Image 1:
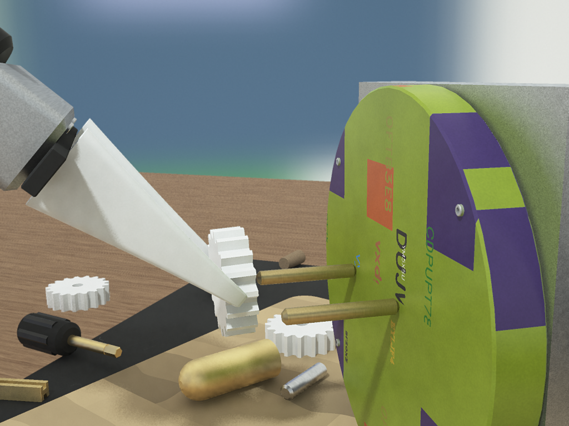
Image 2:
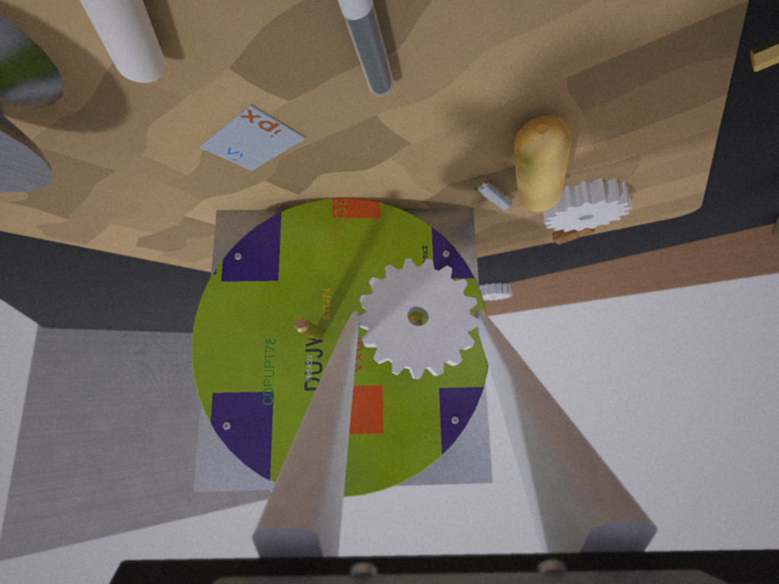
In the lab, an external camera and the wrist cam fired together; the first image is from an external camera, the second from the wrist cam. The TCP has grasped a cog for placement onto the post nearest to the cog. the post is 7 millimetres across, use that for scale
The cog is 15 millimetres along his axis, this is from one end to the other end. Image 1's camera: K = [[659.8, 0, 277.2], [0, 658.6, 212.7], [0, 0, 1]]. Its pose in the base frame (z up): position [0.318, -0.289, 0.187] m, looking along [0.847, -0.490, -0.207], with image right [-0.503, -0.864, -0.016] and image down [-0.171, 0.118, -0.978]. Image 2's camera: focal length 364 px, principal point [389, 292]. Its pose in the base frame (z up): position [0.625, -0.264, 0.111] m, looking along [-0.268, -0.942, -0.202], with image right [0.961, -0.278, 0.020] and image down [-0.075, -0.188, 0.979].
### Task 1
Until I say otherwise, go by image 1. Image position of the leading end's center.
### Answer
[246, 279]
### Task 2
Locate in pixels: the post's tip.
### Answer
[257, 278]
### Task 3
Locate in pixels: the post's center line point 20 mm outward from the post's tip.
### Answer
[216, 281]
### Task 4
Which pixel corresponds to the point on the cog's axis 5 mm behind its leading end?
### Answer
[236, 280]
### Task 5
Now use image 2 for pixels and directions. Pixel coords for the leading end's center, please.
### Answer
[416, 321]
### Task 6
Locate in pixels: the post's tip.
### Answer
[415, 322]
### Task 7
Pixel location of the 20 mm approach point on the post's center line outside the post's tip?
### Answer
[419, 316]
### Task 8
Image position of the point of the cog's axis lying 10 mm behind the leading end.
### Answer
[417, 317]
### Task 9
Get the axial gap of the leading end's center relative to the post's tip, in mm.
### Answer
5.2
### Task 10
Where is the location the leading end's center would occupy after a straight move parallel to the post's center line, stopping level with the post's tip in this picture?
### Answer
[415, 322]
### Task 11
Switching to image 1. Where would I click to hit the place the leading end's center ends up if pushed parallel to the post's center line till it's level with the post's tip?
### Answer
[257, 278]
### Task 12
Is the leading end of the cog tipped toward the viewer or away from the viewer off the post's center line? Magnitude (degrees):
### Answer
1° away
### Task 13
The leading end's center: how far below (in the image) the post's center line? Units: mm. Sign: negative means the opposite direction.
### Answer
0.0
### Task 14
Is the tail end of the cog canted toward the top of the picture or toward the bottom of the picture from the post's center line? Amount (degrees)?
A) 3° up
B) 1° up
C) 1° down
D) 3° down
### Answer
D
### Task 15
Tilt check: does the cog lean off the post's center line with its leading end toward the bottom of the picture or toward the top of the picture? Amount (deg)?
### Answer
3° up
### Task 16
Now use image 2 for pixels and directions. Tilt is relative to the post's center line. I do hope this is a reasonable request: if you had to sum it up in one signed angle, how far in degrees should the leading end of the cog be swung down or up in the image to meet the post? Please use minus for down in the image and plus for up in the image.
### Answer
+2°
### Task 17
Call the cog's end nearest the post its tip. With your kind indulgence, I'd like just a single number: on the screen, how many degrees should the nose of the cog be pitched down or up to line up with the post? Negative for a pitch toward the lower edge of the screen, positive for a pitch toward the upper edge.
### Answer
+2°
